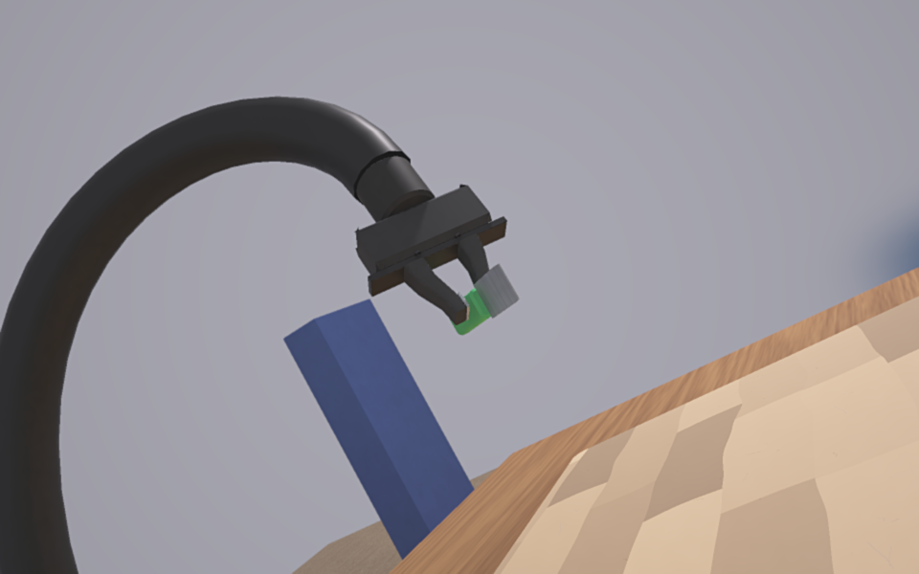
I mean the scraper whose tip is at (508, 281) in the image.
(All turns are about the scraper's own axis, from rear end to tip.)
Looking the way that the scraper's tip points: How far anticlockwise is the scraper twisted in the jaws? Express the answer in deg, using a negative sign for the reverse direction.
-3

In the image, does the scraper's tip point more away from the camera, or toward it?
Toward

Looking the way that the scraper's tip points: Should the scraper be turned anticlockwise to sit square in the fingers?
Yes

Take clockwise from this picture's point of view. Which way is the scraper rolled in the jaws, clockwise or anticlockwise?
Anticlockwise
